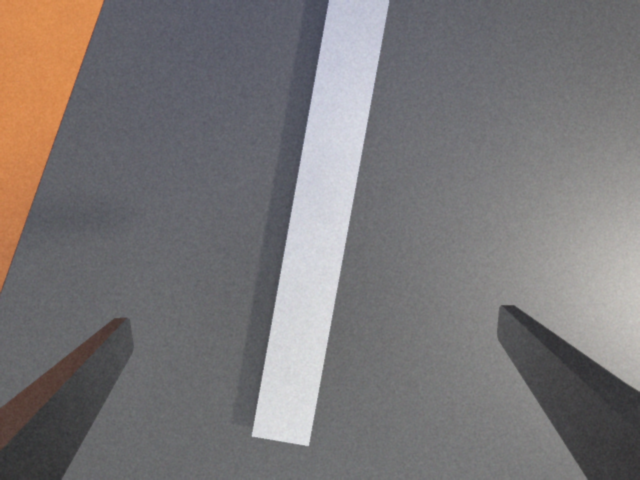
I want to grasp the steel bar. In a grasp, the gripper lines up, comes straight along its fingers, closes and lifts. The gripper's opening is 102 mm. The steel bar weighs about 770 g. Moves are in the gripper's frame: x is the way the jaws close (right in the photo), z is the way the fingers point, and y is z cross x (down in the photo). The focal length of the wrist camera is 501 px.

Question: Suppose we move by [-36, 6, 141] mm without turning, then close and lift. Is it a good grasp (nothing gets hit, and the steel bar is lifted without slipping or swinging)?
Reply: No.

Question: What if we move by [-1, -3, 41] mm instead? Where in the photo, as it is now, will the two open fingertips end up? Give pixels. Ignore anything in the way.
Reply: [165, 271] and [453, 262]

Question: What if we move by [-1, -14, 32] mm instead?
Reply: [155, 248] and [463, 239]

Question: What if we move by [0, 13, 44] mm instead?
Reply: [177, 308] and [452, 299]
